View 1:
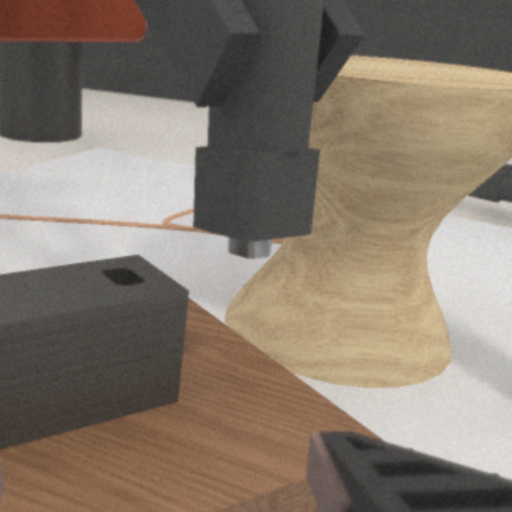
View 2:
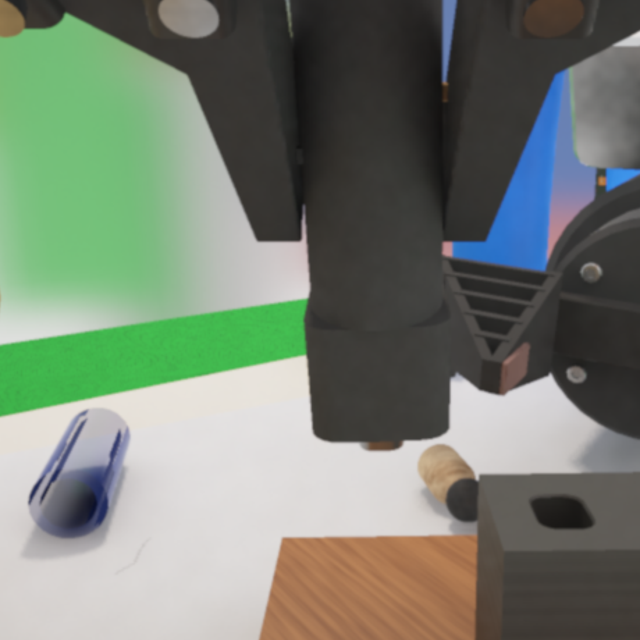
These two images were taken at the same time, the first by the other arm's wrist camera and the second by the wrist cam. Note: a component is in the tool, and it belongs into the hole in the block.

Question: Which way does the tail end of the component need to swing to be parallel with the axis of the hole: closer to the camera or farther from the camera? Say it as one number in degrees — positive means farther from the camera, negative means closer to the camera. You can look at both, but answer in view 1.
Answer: -8
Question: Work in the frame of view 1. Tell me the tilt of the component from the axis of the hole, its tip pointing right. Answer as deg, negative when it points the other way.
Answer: 4
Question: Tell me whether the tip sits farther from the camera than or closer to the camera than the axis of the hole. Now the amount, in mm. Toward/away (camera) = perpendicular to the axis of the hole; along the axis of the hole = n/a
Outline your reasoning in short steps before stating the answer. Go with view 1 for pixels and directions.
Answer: View 1: tip at [248, 254], hole at [123, 275]
View 2: tip at [381, 435], hole at [561, 510]
Let g be the gap along the axis, d the offset away from view 1's camera, and s the offset to the right in view 1
s ≈ 26.3 mm
In view 1 it looks 5.7 mm out along the axis: 0.92 g + 0.38 d - 0.04 s = 5.7
In view 2 it looks 8.1 mm out along the axis: 0.9 g - 0.41 d + 0.14 s = 8.1
Solving: g = 6.2 mm, d = 2.8 mm
Answer: 2.8 mm farther
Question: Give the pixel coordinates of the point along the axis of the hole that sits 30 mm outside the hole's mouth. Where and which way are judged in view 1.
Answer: [129, 127]
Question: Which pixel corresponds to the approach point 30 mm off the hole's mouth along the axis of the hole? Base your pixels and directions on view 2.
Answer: [573, 285]
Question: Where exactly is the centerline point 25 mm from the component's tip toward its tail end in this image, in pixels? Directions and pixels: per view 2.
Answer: [375, 270]
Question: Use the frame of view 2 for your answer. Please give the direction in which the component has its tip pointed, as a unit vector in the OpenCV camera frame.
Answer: [0.04, 0.91, 0.41]
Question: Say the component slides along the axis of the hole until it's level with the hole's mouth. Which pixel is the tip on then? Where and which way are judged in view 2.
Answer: [381, 474]
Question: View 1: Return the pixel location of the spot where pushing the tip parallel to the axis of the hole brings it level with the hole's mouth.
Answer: [244, 281]
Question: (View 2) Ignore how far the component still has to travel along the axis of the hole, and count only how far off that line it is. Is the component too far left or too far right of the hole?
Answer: left
